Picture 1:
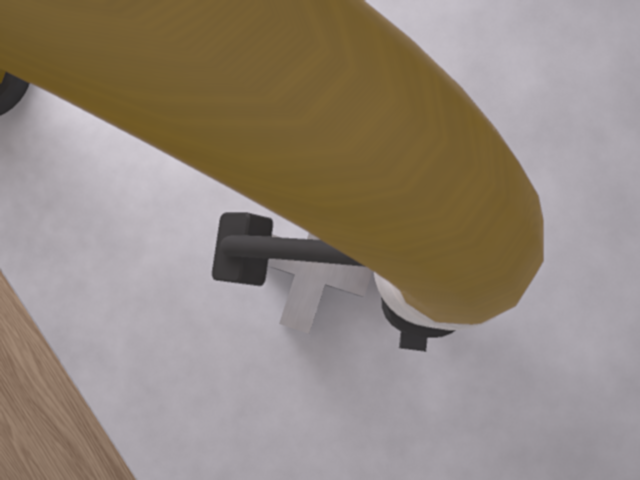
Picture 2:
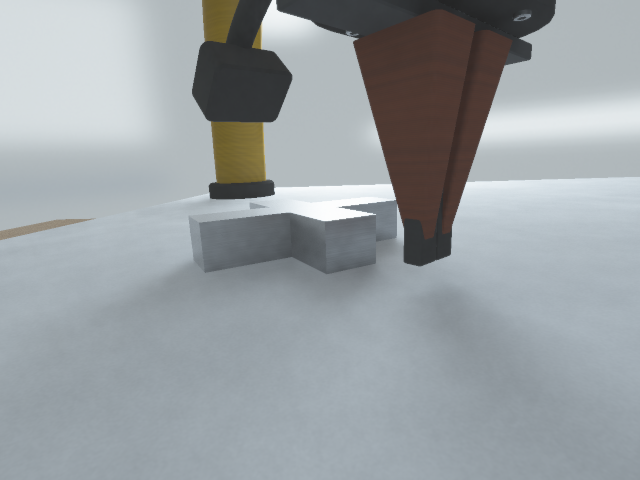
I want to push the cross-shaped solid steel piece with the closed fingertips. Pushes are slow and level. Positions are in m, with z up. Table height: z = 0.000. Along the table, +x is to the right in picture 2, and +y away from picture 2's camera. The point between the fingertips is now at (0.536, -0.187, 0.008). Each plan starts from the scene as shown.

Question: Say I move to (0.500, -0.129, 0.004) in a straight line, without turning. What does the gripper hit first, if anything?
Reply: The cross-shaped solid steel piece

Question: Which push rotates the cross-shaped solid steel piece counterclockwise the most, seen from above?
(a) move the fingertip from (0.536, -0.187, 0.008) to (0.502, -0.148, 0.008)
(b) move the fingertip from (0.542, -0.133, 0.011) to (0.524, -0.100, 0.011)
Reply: (b)

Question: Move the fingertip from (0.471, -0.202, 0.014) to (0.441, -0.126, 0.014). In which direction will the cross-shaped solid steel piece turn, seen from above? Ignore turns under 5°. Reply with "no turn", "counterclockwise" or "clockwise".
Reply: clockwise

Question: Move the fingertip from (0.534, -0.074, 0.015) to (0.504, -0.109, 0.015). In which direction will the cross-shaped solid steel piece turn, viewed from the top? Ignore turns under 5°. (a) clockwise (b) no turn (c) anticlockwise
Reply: a

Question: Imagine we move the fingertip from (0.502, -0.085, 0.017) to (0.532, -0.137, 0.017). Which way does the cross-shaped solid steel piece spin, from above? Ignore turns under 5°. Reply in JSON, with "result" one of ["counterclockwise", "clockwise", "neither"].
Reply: {"result": "clockwise"}

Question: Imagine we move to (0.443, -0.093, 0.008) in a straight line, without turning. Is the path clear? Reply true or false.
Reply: false
